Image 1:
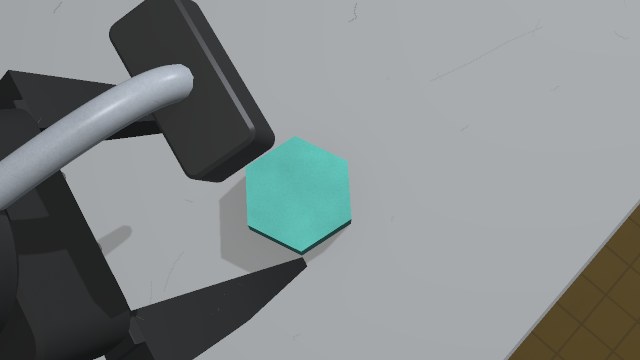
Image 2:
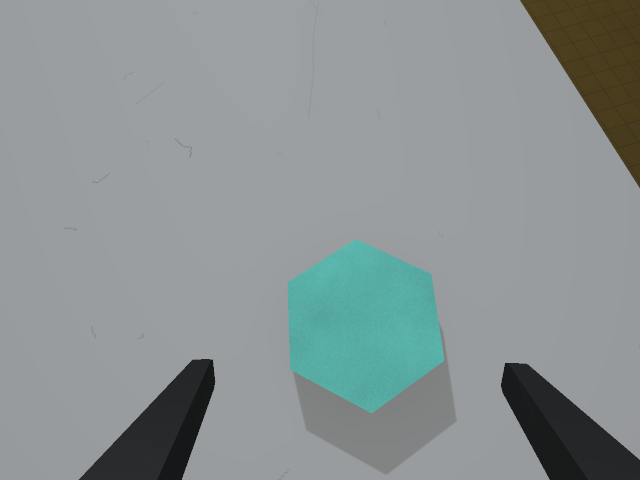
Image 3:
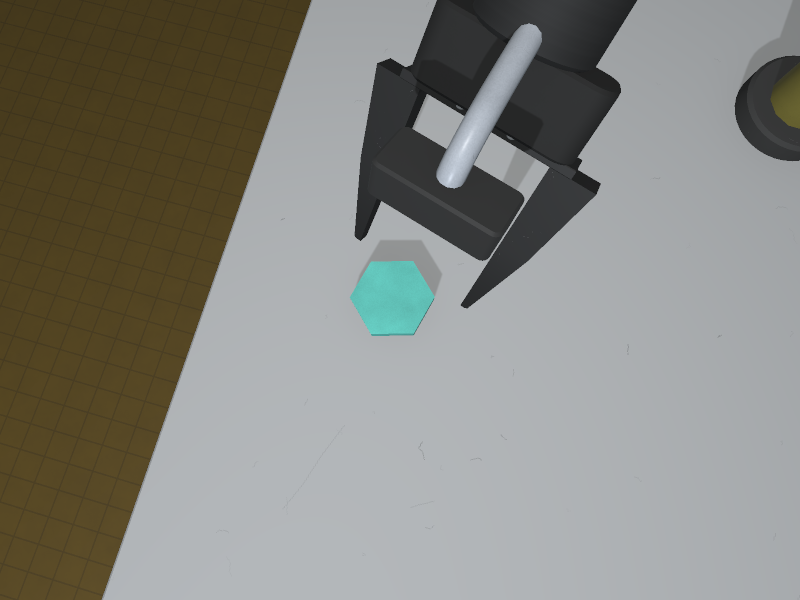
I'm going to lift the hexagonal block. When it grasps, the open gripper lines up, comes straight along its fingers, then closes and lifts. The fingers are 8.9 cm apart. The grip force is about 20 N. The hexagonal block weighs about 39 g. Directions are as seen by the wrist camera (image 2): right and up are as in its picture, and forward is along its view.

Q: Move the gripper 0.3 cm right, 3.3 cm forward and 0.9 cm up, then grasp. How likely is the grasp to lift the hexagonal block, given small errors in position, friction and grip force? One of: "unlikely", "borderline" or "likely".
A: borderline
